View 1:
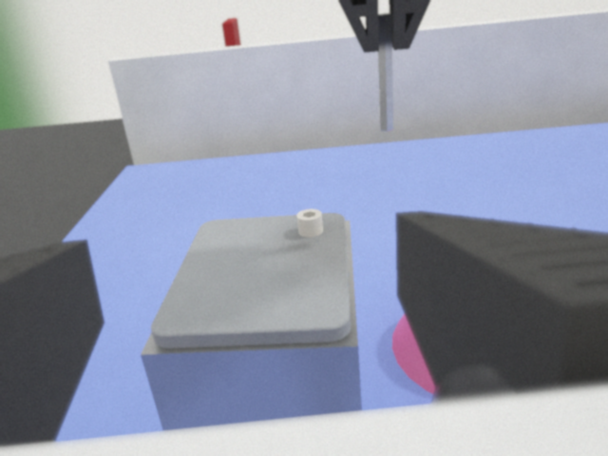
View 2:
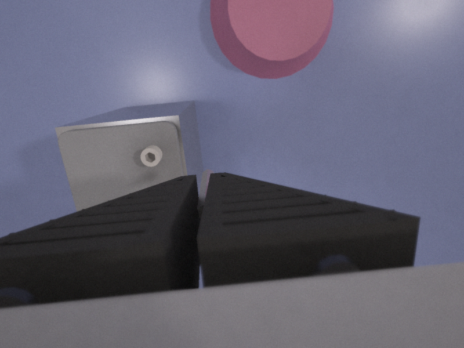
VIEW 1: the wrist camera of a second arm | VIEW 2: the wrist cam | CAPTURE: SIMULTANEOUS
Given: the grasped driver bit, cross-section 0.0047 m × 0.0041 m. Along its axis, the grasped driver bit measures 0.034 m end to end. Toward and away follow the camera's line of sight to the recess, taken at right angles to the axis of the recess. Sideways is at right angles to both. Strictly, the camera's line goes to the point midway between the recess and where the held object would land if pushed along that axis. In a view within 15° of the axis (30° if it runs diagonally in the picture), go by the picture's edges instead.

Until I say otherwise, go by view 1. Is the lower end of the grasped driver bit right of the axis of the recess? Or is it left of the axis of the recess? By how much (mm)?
27 mm right

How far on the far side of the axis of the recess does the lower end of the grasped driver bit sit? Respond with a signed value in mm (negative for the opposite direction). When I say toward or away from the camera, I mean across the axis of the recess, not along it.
-2

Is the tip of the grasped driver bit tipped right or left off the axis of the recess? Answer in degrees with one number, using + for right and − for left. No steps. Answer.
0

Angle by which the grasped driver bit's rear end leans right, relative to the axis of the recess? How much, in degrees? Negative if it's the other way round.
0

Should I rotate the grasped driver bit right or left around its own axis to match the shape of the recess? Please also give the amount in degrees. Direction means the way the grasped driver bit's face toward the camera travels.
1° right

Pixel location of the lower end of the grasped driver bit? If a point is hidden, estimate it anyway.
[386, 129]

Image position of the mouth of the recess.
[309, 214]

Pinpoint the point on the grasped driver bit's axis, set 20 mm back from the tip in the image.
[385, 65]

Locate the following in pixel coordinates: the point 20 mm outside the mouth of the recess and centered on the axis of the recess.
[304, 160]

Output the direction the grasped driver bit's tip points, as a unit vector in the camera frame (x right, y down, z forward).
[0.10, 0.89, 0.45]

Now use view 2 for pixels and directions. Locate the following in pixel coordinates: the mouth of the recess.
[150, 157]

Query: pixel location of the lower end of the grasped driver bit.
[208, 174]

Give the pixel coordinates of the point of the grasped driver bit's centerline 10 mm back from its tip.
[207, 183]

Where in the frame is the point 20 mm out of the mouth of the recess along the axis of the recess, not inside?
[139, 169]

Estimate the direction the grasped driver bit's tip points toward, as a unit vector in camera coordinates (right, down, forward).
[-0.06, -0.30, 0.95]

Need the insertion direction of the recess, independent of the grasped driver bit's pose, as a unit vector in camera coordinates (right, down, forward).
[-0.07, -0.30, 0.95]

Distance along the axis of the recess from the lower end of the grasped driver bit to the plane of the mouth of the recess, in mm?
29 mm

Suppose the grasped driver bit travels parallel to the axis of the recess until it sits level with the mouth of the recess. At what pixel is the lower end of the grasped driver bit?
[209, 156]

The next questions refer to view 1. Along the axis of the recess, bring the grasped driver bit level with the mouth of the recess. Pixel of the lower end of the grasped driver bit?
[388, 212]

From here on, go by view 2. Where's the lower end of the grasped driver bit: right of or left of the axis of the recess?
right

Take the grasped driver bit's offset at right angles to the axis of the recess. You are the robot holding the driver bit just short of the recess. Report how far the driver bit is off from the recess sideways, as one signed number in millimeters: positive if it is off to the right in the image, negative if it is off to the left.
+24 mm
